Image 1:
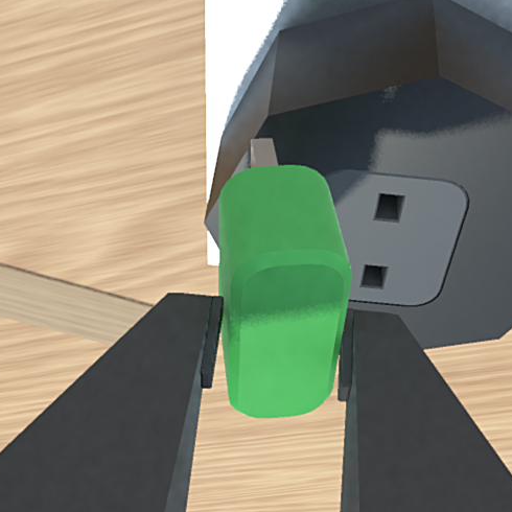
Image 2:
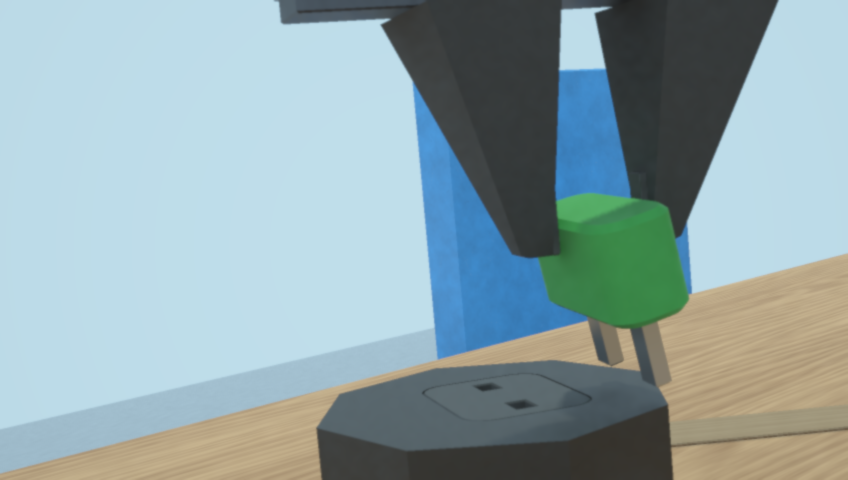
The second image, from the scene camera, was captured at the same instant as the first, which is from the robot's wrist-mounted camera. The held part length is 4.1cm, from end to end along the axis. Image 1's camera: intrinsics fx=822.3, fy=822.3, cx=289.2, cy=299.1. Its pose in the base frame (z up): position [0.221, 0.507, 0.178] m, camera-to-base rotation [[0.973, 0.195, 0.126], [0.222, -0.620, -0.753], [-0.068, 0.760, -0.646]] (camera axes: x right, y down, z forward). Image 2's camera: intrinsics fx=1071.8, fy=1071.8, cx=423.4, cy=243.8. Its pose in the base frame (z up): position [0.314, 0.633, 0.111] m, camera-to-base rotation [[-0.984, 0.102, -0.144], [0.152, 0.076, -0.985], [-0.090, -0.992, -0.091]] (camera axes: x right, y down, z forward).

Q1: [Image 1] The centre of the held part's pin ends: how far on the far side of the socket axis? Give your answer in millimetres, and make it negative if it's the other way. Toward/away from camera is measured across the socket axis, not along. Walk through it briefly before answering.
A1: Image 1: leading end at x=258, y=194, socket at x=381, y=244
Image 2: leading end at x=633, y=371, socket at x=503, y=395
Let g be the gap along the axis, d the offset away from image 1's camera, and s the offset to the right in image 1
s ≈ -26.6 mm
In image 1 it looks -10.5 mm out along the axis: 0.72 g + 0.7 d + 0.07 s = -10.5
In image 2 it looks 3.2 mm out along the axis: 0.97 g + 0.21 d - 0.09 s = 3.2
Solving: g = 4.5 mm, d = -17.0 mm
So: -17.0
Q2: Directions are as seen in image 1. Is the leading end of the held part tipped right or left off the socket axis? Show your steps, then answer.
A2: Leading end at x=258, y=194
30 mm back along its center line: x=278, y=302
If it were straight, that would be at x=243, y=307
The difference has a component of 35.3 px right
At about 5.55 px/mm, that's 35.3 / 5.55 = 6.4 mm
Its rear end leans asin(6.4 / 30) = 12° that way, so its leading end points left
So: Left
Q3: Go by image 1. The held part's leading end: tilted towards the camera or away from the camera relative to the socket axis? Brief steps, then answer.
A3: If it were straight, the held part would be seen about 43° from end-on
It's seen about 41° from end-on
Its rear end leans 43 - 41 = 2° towards the camera, so its leading end points away from the camera
So: Away
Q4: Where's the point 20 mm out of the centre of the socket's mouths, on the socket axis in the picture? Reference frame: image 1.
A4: x=381, y=313
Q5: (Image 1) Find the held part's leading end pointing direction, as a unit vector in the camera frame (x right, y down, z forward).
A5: [-0.15, -0.73, 0.67]
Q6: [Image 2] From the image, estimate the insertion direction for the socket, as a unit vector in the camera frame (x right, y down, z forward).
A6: [0.09, 0.99, 0.09]
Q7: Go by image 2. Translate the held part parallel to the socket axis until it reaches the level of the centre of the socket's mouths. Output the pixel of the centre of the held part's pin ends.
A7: x=634, y=389
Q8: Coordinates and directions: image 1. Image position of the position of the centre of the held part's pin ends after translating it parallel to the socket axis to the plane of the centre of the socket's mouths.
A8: x=260, y=179
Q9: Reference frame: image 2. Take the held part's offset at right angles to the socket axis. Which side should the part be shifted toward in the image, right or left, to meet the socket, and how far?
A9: Left, 31.4 mm
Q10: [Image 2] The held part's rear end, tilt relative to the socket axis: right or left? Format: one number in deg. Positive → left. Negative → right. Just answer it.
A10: 10
